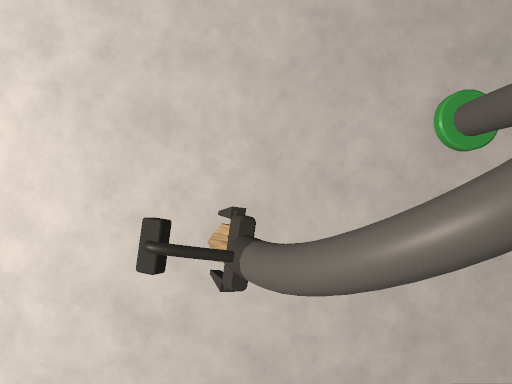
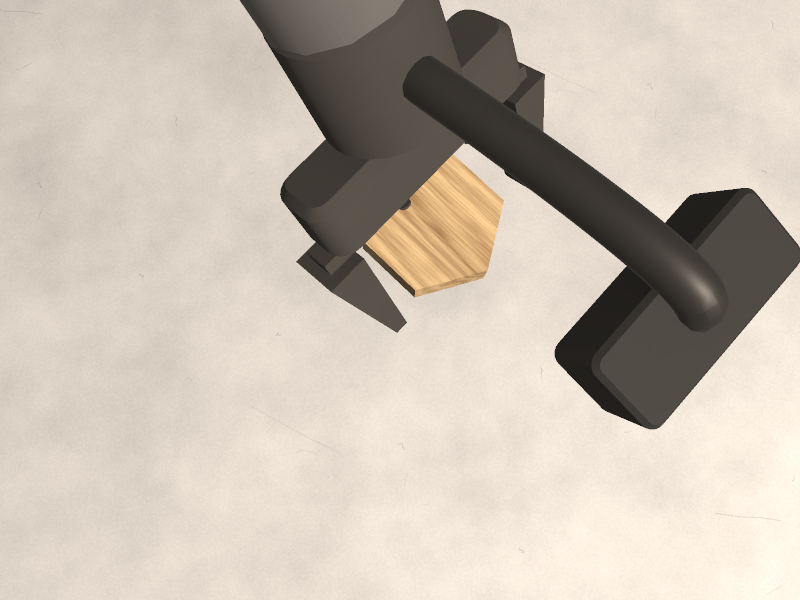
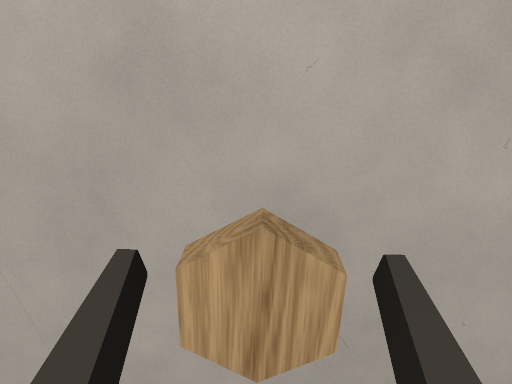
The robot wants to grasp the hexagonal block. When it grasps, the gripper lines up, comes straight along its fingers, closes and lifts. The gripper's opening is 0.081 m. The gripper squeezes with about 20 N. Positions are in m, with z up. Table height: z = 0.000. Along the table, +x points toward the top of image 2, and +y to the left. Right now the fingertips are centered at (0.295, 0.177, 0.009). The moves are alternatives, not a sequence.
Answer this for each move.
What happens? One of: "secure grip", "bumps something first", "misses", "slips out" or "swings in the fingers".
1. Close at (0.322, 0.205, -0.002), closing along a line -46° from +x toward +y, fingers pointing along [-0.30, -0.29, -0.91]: bumps something first
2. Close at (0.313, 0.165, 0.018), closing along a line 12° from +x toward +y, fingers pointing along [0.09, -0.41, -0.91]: slips out
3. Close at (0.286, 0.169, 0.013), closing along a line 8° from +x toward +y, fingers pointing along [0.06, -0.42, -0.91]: bumps something first
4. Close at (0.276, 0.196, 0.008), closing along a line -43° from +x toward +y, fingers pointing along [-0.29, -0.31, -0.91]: bumps something first
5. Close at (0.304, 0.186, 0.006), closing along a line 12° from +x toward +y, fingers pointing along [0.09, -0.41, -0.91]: secure grip
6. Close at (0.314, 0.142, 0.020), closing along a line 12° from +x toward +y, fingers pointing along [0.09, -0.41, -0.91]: misses
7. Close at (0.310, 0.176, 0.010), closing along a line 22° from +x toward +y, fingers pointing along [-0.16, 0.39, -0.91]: secure grip
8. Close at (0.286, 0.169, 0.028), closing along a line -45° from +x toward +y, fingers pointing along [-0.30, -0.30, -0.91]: misses
